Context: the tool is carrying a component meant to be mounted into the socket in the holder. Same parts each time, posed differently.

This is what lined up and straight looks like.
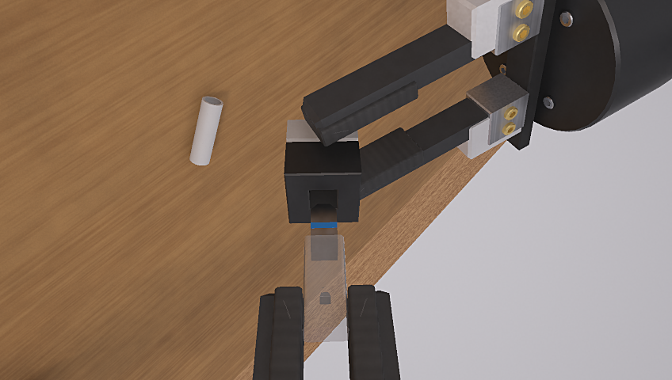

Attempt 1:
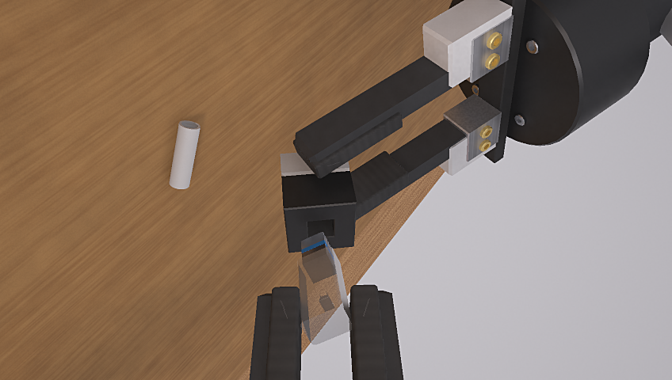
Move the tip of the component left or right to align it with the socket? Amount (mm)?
1.9 mm right
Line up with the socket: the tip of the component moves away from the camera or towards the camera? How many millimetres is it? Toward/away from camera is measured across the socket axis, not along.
0.3 mm towards
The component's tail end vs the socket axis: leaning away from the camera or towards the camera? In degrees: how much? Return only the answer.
22.0 degrees towards
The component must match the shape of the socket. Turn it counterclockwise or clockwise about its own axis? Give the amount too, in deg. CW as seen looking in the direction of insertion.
21.4 degrees clockwise

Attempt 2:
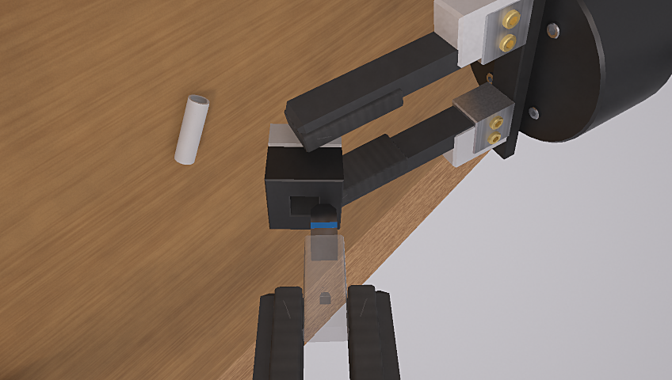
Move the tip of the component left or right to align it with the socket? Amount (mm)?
5.5 mm left
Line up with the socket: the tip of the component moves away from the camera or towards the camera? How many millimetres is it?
0.2 mm towards
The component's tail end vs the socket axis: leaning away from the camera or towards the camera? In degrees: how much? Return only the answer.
0.0 degrees
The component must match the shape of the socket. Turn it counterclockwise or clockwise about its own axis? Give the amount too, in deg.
2.0 degrees clockwise

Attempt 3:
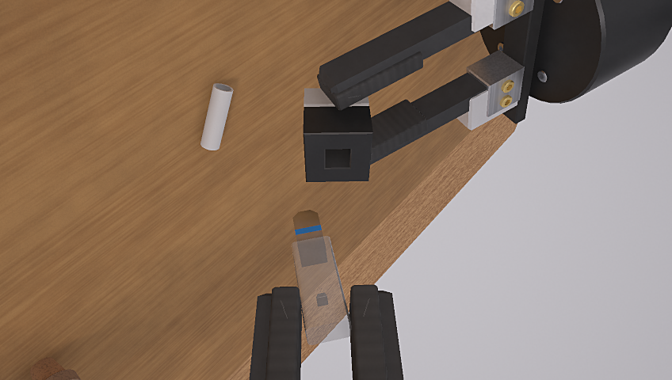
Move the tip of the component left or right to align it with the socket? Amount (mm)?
10.4 mm right
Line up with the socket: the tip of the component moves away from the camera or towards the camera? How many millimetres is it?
1.3 mm towards
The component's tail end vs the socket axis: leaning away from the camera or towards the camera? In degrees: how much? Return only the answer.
4.7 degrees towards
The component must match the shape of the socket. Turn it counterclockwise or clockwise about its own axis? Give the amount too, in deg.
4.1 degrees clockwise

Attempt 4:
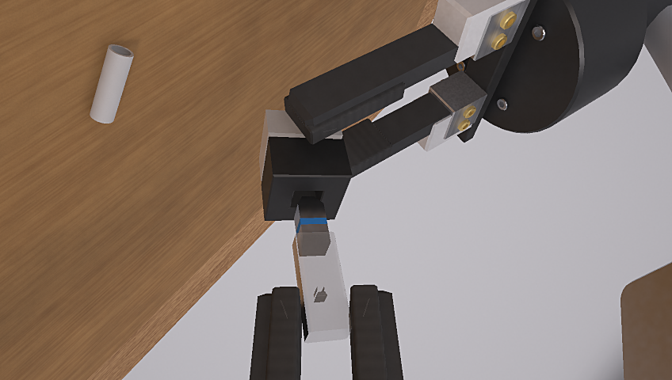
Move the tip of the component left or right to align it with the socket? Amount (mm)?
0.1 mm left
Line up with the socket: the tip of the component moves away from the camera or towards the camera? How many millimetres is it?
0.2 mm away
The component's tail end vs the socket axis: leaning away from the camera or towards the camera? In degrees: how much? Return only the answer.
0.2 degrees away
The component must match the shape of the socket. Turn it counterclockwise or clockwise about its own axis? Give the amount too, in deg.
0.0 degrees

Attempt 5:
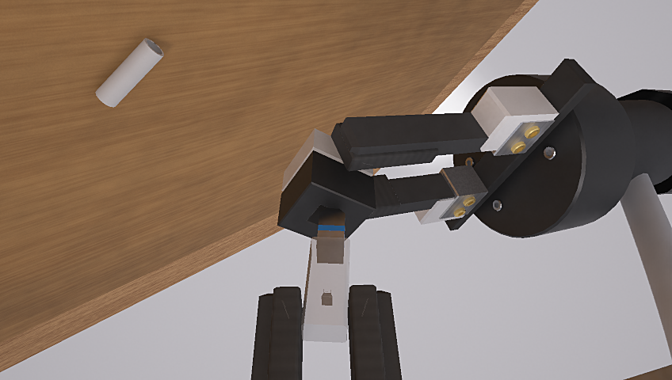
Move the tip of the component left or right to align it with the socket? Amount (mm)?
2.2 mm left
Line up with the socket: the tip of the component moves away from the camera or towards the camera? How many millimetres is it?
3.0 mm away
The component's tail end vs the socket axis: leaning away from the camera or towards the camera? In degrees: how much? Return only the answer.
1.9 degrees towards
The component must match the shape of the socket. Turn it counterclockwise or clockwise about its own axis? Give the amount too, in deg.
31.2 degrees clockwise

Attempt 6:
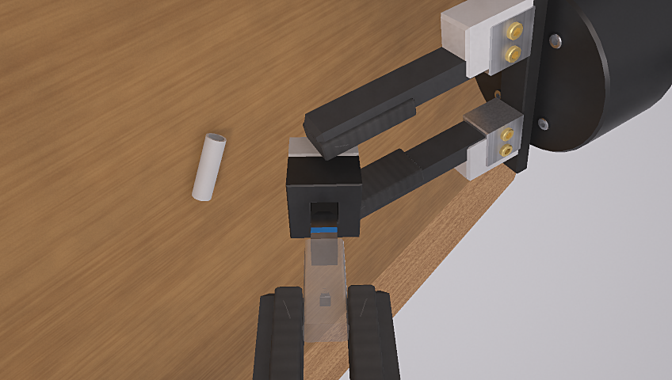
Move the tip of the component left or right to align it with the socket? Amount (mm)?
0.3 mm right
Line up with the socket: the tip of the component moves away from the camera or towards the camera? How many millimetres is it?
0.1 mm away
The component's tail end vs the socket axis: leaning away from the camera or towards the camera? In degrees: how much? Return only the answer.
0.0 degrees
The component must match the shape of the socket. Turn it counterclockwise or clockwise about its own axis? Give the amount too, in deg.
0.0 degrees

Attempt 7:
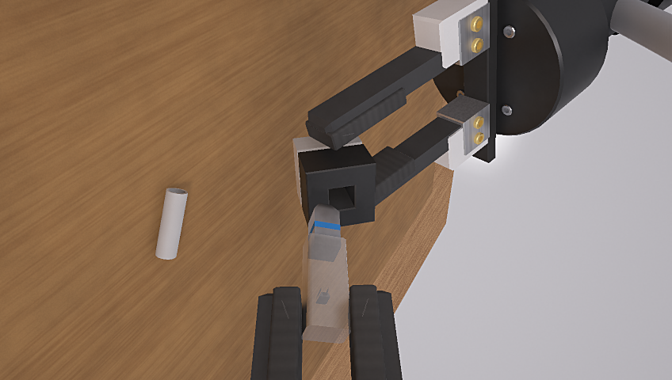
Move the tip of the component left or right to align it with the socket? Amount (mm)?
6.2 mm right
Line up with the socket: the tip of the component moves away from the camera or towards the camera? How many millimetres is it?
4.5 mm away
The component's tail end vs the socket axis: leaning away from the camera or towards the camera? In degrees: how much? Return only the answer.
10.9 degrees away
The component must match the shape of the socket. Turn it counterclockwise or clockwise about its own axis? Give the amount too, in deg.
16.2 degrees counterclockwise
